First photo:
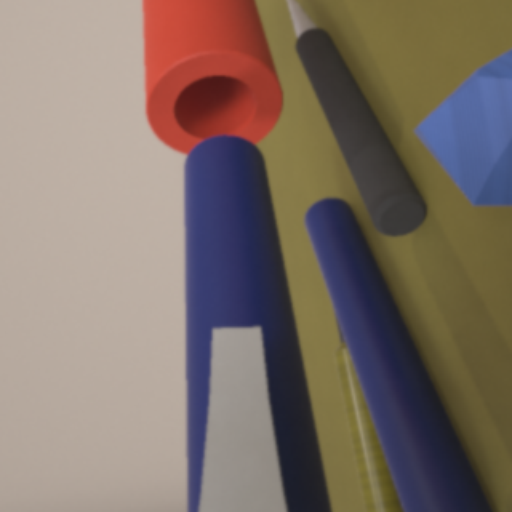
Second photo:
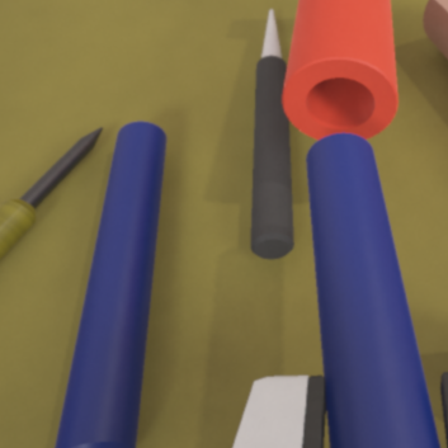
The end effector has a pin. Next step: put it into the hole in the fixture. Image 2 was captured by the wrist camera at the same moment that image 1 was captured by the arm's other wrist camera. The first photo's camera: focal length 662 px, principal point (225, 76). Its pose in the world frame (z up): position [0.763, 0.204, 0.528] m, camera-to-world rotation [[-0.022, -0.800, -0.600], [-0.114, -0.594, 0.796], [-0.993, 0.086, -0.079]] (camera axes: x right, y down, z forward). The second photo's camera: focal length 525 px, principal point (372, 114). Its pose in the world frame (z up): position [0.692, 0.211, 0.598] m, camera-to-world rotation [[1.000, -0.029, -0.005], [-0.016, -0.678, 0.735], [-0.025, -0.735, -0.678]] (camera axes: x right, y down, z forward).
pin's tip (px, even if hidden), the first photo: (224, 165)
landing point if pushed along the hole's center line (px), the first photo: (215, 107)

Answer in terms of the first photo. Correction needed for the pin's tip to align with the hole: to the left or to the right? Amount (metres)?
0.0000 m
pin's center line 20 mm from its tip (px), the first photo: (233, 249)
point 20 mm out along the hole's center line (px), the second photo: (337, 172)
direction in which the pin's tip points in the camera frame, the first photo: [-0.06, -0.48, 0.87]
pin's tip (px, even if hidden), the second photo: (339, 154)

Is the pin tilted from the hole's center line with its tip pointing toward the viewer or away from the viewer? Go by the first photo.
away

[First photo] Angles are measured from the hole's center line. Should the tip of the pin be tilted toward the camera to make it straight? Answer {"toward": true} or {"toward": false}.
{"toward": true}
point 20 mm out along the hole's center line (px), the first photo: (228, 186)

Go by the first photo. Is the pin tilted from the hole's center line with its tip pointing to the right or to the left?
right

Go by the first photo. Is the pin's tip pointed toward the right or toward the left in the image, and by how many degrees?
Toward the right, 2°
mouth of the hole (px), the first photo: (215, 108)
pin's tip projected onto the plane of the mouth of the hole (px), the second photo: (341, 104)
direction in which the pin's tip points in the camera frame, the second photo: [-0.15, -0.63, 0.76]
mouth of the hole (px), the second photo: (340, 104)
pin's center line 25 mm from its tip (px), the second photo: (355, 259)

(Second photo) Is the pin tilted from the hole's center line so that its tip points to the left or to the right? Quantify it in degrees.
8° left
